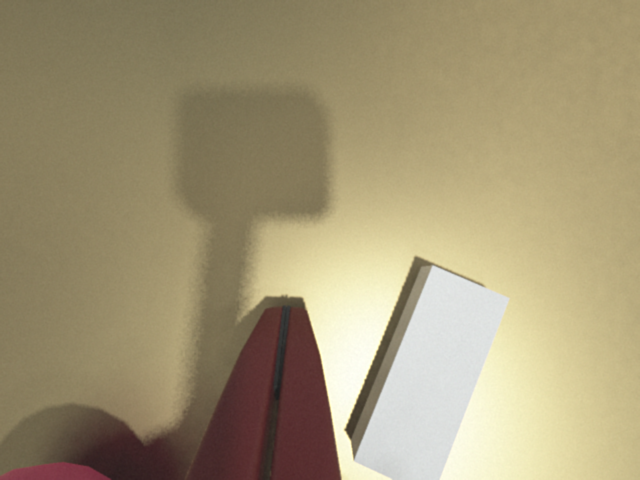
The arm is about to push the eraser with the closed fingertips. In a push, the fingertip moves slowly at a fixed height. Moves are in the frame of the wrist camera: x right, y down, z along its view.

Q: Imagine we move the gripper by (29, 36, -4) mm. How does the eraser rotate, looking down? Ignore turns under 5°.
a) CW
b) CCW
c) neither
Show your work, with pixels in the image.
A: The push goes from (287, 312) to (396, 454).
In the image, it goes mostly down.
The center of mass is at (426, 372).
The push's line passes left of the center of mass.
Pushing down, left of the center of mass, turns it counterclockwise.
Answer: b
